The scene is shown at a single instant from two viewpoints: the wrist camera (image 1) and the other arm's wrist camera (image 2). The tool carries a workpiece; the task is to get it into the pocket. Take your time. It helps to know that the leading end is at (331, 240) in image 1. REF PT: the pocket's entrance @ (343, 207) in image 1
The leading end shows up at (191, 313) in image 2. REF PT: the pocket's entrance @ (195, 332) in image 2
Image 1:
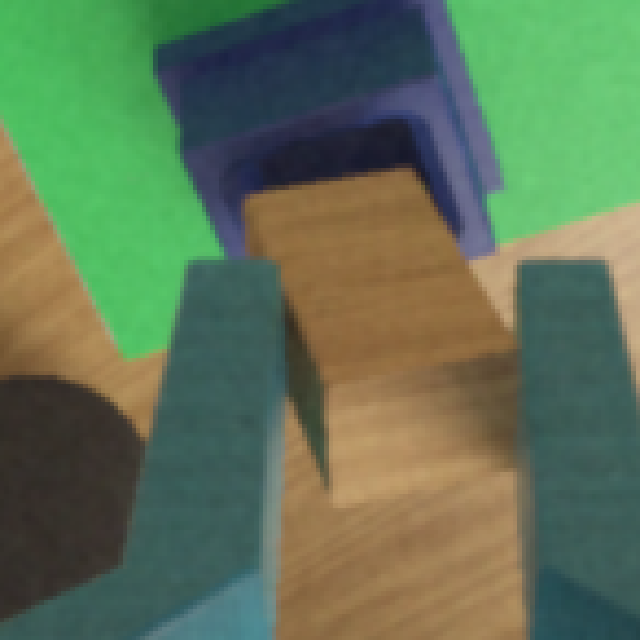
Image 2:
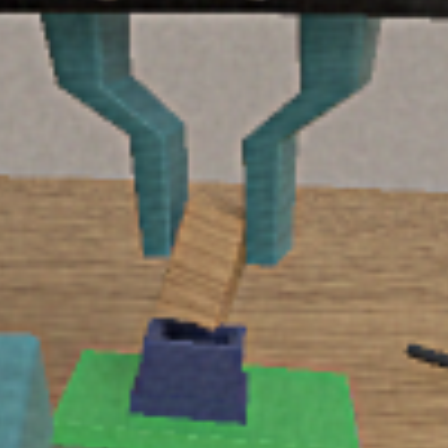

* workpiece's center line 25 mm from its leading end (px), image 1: (418, 413)
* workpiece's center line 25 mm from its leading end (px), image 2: (222, 215)
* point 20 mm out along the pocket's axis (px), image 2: (202, 250)
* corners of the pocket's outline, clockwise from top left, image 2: (164, 321), (230, 328), (228, 342), (160, 336)
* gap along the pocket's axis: 4.5 mm
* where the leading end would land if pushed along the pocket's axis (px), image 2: (190, 331)
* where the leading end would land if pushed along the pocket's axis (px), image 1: (328, 211)
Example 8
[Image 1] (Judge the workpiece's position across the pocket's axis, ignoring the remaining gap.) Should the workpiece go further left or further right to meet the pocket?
right
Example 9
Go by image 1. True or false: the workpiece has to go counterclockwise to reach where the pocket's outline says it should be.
True.
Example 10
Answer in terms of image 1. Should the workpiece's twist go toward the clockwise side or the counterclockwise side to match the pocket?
counterclockwise
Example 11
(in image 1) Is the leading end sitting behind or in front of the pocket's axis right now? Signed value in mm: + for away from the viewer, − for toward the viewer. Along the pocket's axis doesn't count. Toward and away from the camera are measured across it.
+0.2
